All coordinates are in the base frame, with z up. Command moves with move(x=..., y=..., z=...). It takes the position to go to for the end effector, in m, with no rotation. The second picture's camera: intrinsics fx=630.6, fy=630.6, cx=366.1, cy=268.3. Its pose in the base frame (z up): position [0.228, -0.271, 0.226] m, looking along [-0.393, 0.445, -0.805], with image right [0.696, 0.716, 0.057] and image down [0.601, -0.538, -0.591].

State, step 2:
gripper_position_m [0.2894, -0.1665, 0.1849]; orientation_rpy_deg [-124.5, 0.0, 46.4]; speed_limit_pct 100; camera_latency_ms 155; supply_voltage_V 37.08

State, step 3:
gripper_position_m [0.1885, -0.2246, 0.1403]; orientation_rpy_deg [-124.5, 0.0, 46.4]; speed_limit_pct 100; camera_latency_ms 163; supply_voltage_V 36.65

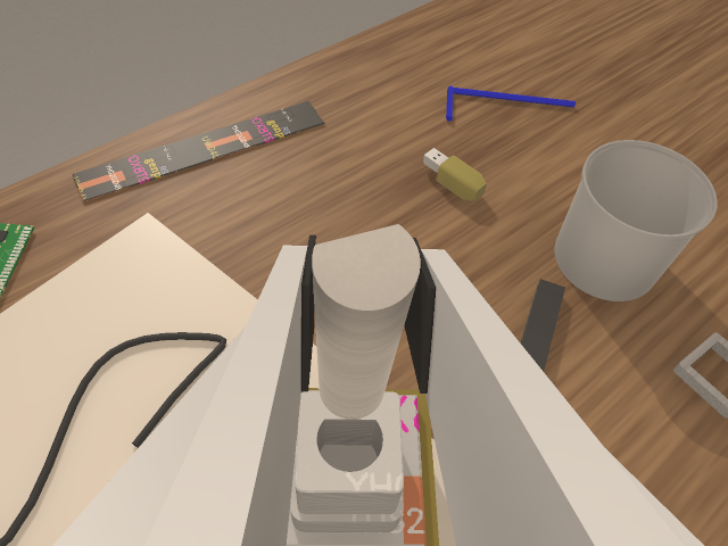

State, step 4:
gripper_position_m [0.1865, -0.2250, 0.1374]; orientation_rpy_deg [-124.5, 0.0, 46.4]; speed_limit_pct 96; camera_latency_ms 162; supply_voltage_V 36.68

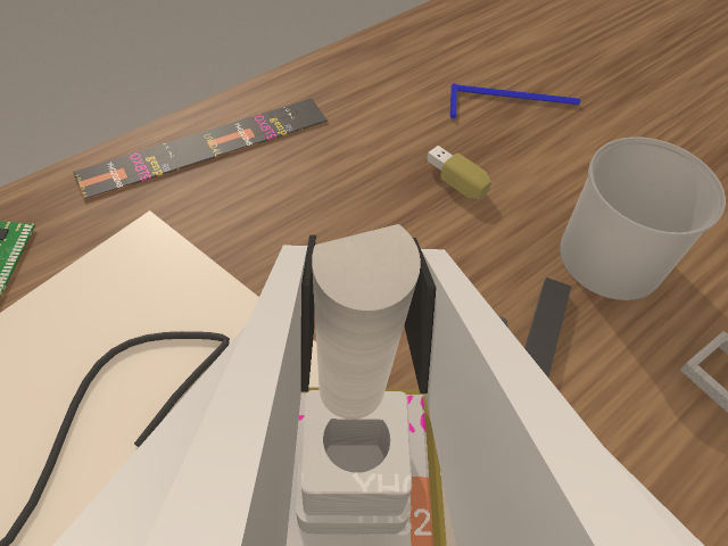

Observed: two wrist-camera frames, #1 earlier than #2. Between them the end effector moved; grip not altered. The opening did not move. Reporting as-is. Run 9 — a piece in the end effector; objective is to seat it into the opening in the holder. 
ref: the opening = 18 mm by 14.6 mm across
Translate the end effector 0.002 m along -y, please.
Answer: move(x=0.1865, y=-0.2270, z=0.1374)
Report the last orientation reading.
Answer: [-124.5, 0.0, 46.4]
